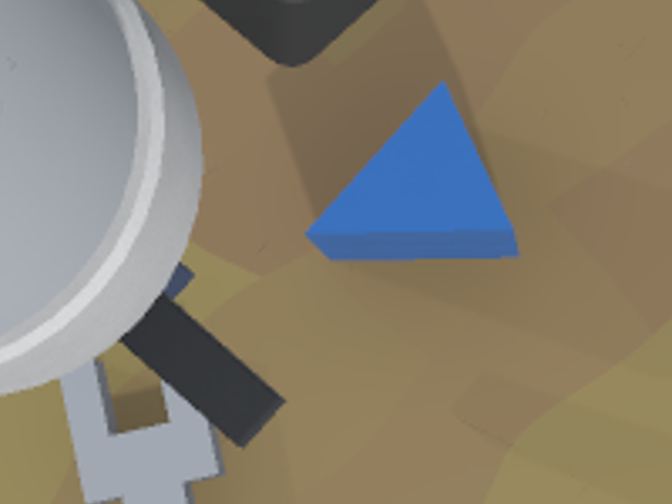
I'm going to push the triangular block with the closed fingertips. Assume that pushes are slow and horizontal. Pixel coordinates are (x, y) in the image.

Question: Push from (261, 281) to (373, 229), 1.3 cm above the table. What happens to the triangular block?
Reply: It slides along with almost no turn.

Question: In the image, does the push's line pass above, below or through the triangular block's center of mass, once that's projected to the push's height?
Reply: Through it

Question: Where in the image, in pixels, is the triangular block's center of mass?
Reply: (428, 197)

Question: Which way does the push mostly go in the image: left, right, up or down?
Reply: right
